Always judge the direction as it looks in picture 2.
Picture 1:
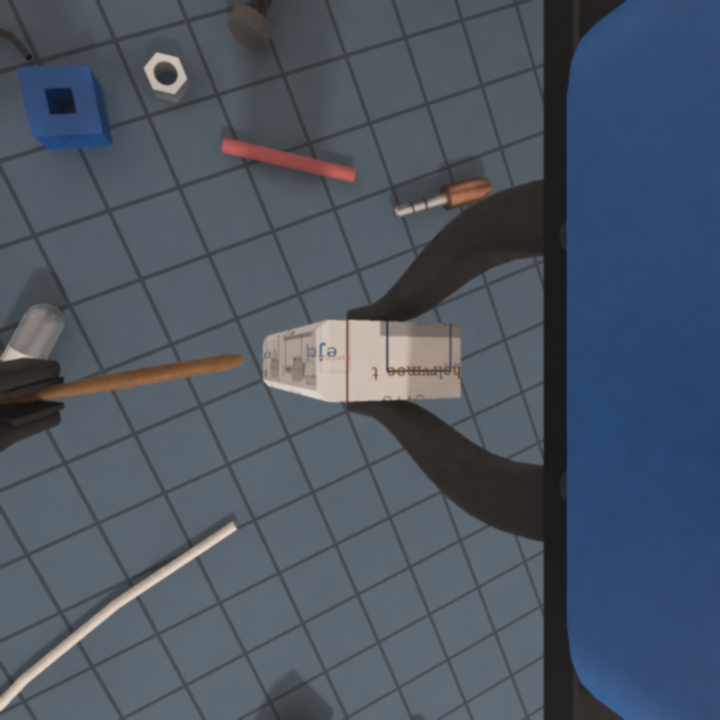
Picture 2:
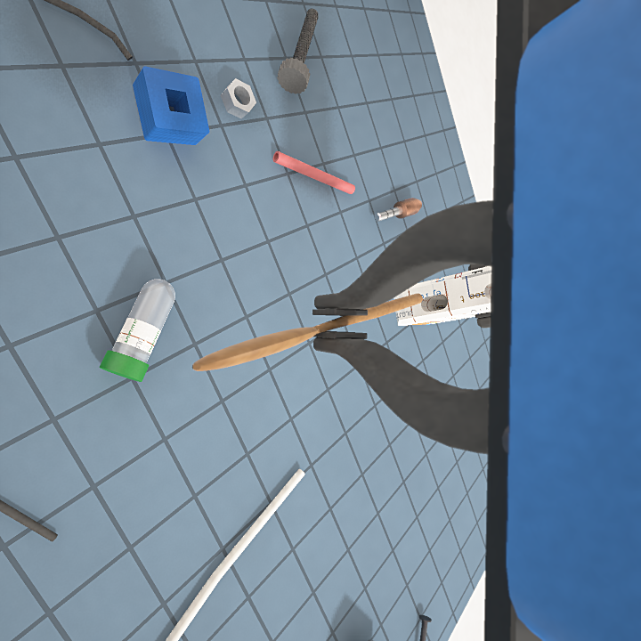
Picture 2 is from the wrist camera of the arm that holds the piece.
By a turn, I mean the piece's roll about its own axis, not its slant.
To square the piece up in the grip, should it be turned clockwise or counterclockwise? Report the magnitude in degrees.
clockwise, 12.6°
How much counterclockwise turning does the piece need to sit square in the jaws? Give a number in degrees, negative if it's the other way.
-12.6
